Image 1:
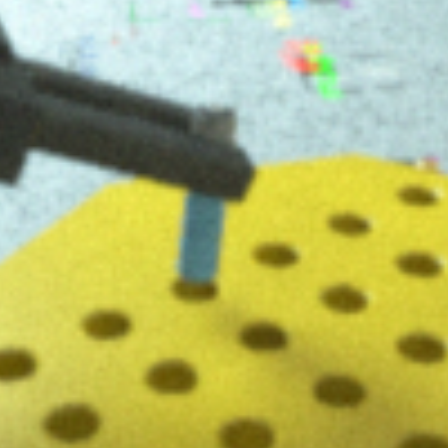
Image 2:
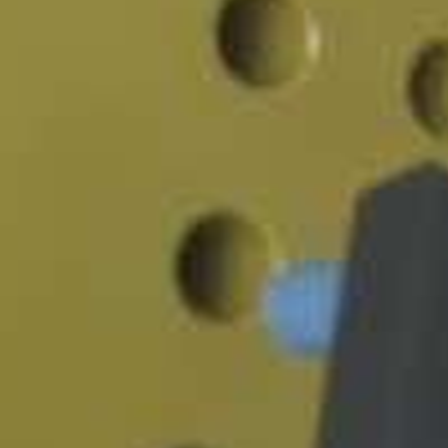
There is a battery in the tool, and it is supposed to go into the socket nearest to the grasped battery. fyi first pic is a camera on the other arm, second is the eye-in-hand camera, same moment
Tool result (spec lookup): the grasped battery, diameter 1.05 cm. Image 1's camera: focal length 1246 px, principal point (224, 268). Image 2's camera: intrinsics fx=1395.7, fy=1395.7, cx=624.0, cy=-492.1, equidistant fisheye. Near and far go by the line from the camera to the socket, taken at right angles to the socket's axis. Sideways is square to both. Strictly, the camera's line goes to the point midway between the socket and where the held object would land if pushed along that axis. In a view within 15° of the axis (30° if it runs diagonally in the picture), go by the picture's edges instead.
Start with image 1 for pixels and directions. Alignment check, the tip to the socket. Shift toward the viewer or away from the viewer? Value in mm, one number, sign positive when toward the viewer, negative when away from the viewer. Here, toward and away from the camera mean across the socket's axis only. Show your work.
Image 1: tip at (197, 272), socket at (196, 287)
Image 2: tip at (300, 308), socket at (229, 269)
Let g be the gap along the axis, d the offset away from image 1's camera, and s the offset to the right in image 1
s ≈ 0.4 mm
In image 1 it looks 4.0 mm out along the axis: 0.84 g + 0.54 d = 4.0
In image 2 it looks 8.0 mm out along the axis: 0.5 g - 0.67 d + 0.54 s = 8.0
Solving: g = 8.3 mm, d = -5.4 mm
Answer: -5.4

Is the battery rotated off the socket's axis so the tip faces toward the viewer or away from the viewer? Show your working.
If it were straight, the battery would be seen about 58° from end-on
It's seen about 61° from end-on
Its rear end leans 61 - 58 = 3° away from the viewer, so its tip points toward the viewer
Answer: toward

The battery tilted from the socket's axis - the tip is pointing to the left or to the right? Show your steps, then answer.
Tip at (197, 272)
30 mm back along its center line: (210, 164)
If it were straight, that would be at (196, 166)
The difference has a component of 13.4 px to the right
At about 4.14 px/mm, that's 13.4 / 4.14 = 3.2 mm
Its rear end leans asin(3.2 / 30) = 6° that way, so its tip points to the left
Answer: left
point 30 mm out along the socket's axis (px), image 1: (195, 185)
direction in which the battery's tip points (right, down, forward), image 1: [-0.11, 0.87, 0.49]
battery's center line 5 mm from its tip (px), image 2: (328, 307)
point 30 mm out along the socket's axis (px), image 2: (389, 291)
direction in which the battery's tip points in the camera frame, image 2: [-0.74, 0.42, 0.53]
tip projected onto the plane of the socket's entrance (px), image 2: (260, 301)
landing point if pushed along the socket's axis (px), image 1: (197, 299)
